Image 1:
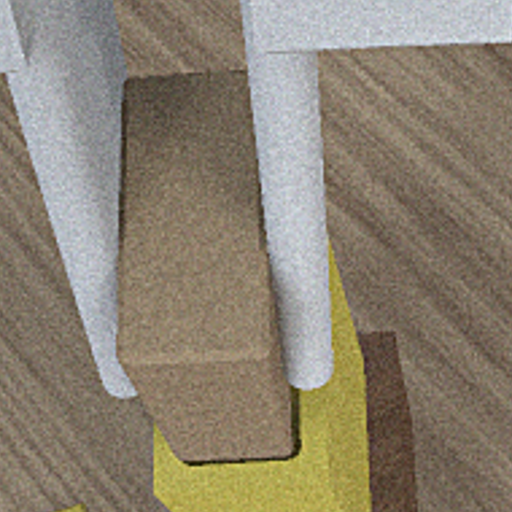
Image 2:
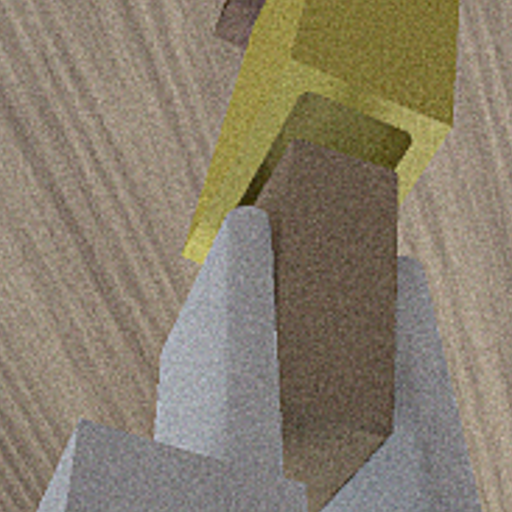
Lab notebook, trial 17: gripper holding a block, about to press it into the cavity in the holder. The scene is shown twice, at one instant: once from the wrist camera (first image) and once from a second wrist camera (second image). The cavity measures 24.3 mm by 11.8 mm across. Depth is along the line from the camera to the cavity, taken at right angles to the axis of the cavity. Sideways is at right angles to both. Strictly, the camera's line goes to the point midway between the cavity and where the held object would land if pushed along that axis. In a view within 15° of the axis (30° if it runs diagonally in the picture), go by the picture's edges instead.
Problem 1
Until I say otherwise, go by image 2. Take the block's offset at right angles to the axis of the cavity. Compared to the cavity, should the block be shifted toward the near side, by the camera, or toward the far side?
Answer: Toward the near side, 1.1 mm.

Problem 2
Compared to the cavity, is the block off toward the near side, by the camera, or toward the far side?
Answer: Toward the far side, 1.1 mm.

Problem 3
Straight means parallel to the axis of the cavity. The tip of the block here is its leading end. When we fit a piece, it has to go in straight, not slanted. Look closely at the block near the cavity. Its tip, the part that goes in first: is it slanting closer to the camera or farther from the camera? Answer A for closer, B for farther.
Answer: A

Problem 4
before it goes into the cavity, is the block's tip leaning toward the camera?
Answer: yes

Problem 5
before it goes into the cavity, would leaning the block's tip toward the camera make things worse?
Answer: yes

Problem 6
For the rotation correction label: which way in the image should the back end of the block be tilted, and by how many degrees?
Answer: Left, 5°
